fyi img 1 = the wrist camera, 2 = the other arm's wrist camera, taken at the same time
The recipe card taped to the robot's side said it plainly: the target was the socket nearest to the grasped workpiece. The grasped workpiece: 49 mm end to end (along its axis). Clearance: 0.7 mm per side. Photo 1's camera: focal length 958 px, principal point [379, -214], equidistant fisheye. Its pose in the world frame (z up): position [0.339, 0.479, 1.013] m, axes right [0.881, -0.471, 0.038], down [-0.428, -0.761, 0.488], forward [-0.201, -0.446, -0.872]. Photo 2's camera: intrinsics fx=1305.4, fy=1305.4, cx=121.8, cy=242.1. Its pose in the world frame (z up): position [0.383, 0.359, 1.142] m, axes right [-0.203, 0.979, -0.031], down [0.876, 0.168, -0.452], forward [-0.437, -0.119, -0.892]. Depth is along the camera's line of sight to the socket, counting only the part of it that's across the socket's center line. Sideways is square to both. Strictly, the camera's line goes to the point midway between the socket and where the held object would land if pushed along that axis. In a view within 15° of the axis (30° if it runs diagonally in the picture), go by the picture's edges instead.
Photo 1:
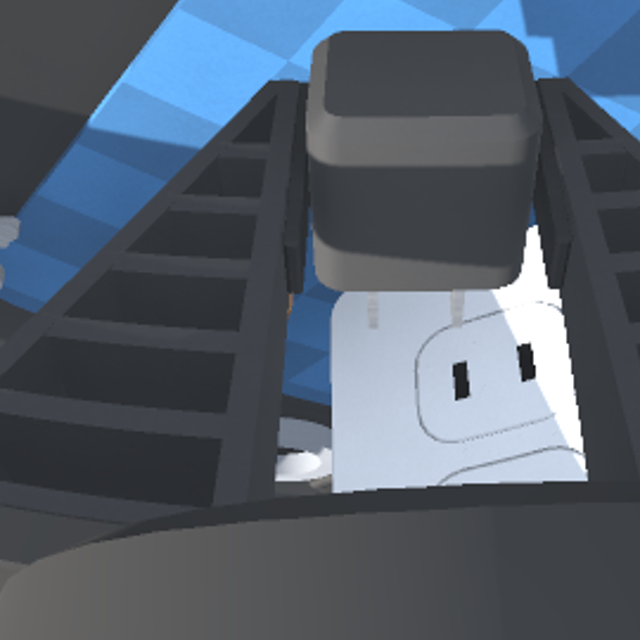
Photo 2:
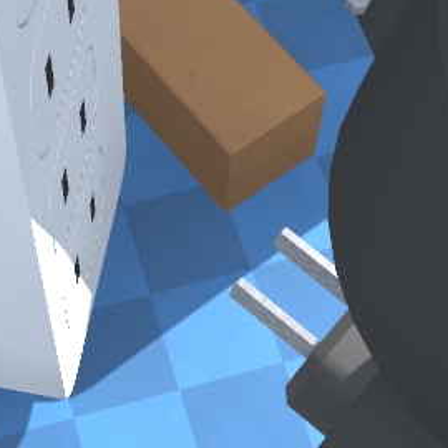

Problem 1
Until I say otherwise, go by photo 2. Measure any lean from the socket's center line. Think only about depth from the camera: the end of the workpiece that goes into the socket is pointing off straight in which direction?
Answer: Away from the camera
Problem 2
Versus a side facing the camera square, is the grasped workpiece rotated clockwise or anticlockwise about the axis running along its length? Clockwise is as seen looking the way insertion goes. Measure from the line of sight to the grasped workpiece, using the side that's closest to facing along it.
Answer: Clockwise
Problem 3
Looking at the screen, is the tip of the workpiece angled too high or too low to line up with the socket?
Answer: Too high
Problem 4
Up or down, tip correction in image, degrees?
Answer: Down 29.3°
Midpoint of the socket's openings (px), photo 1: [493, 371]
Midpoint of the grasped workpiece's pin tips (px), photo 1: [414, 315]
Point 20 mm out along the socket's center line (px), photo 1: [445, 330]
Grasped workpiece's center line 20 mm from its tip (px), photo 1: [417, 231]
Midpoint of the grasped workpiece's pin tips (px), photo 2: [256, 260]
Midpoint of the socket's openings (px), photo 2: [85, 238]
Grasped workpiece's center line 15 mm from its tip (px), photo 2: [324, 315]
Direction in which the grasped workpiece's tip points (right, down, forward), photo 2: [-0.76, -0.63, 0.18]
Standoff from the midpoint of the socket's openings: 30.5 mm
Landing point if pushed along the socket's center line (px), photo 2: [85, 231]
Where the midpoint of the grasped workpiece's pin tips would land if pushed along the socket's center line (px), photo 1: [491, 380]
